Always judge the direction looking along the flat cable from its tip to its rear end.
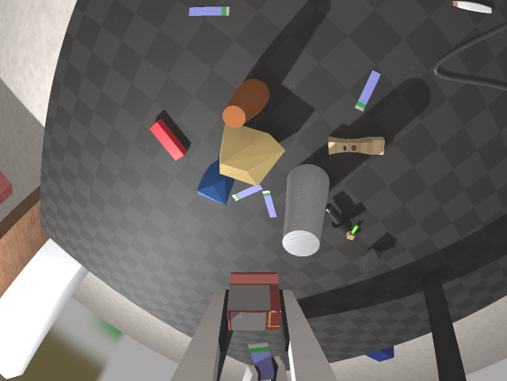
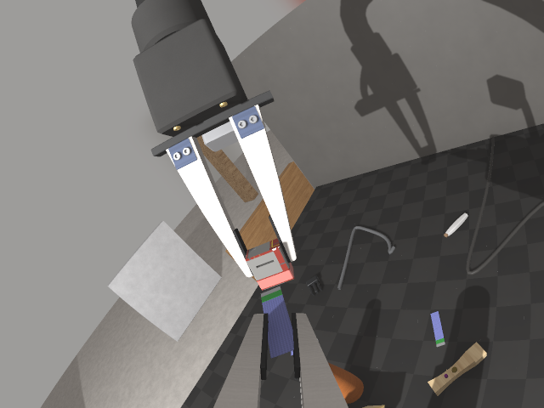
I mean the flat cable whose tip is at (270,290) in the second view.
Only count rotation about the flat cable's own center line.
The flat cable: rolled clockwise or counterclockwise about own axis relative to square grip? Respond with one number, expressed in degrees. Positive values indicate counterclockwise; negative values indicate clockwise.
-21
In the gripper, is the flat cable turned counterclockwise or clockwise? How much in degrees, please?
21° clockwise
